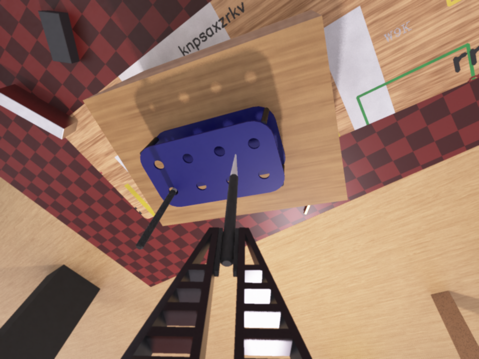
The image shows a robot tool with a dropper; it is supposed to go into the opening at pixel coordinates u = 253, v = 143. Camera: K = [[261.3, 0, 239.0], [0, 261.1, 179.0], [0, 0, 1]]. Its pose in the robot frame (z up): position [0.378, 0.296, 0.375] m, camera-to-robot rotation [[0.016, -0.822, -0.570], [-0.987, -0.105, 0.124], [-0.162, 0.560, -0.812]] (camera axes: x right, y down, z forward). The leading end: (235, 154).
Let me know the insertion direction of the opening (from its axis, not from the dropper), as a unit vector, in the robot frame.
[0.00, 0.00, -1.00]
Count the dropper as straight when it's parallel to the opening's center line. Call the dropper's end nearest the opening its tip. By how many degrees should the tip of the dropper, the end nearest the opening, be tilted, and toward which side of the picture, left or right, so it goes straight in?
7° to the right
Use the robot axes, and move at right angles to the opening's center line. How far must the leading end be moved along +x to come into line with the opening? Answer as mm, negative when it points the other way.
2.0
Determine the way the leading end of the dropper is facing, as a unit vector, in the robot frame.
[-0.05, 0.14, -0.99]
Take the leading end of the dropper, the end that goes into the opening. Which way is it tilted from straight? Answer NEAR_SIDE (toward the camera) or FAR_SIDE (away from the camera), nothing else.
FAR_SIDE
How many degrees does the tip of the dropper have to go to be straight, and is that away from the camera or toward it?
4°, toward the camera
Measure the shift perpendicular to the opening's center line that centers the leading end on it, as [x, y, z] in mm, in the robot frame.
[2.0, -11.8, 0.0]
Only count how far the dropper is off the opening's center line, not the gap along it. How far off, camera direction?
4.7 mm too far from the camera.
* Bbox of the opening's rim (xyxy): [247, 138, 259, 148]
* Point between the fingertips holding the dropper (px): (229, 230)
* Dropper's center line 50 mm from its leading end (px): (232, 192)
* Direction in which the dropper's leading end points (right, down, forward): [0.02, -0.53, 0.85]
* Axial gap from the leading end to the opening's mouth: 17.2 mm
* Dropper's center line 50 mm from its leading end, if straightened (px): (221, 194)
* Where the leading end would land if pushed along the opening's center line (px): (239, 144)
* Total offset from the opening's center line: 12.0 mm
